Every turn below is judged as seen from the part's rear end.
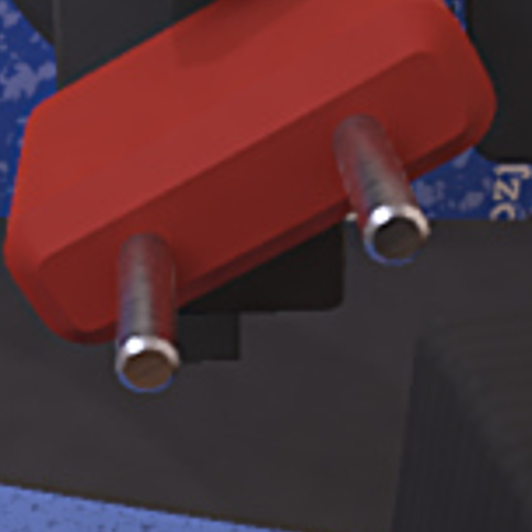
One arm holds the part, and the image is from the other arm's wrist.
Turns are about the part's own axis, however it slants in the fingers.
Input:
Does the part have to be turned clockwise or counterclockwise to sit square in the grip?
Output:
counterclockwise

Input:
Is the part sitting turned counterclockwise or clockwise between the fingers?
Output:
clockwise
